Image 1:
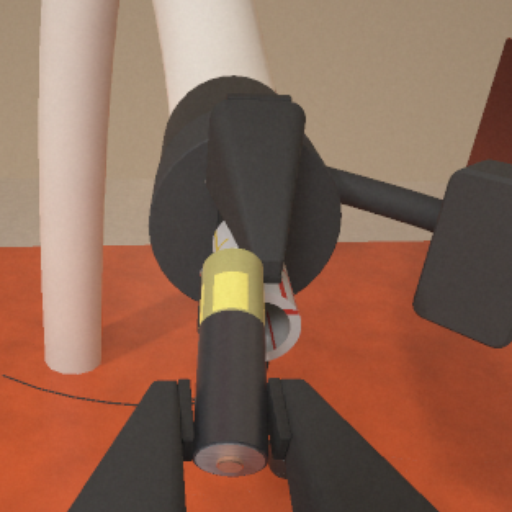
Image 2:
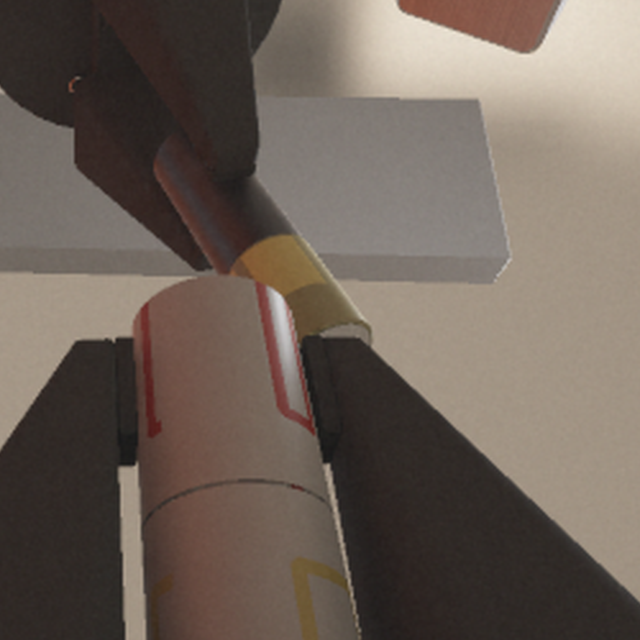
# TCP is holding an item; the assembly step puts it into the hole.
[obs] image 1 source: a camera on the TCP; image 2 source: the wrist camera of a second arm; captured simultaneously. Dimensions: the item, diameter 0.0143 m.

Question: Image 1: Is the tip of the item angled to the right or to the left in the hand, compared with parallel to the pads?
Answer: right

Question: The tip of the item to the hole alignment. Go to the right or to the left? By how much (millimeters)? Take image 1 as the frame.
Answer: 4.3 mm right

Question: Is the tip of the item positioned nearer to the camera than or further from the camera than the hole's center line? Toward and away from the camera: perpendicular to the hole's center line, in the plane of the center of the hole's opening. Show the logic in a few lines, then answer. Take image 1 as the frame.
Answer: Image 1: tip at (232, 269), hole at (259, 328)
Image 2: tip at (329, 357), hole at (211, 330)
Let g be the gap along the axis, d the offset away from image 1's camera, and s the offset to the right in image 1
s ≈ -4.3 mm
In image 1 it looks -15.0 mm out along the axis: 0.54 g + 0.84 d + 0.02 s = -15.0
In image 2 it looks -5.7 mm out along the axis: 0.77 g + 0.25 d + 0.59 s = -5.7
Solving: g = 2.1 mm, d = -19.1 mm
So: nearer

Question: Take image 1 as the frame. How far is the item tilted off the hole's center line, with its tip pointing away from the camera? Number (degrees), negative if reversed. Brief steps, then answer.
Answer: If it were straight, the item would be seen about 27° from end-on
It's seen about 45° from end-on
Its tail end leans 45 - 27 = 18° further from the camera, so its tip points nearer to the camera
So: -18

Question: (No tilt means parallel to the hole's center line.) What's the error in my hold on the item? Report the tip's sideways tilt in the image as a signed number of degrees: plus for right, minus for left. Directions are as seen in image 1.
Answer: 6°

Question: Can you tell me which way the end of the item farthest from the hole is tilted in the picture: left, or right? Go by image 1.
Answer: Left
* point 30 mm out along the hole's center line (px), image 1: (272, 403)
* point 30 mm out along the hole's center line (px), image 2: (192, 182)
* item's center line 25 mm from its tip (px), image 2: (251, 244)
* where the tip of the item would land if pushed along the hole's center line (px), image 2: (332, 369)
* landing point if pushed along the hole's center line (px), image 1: (232, 265)
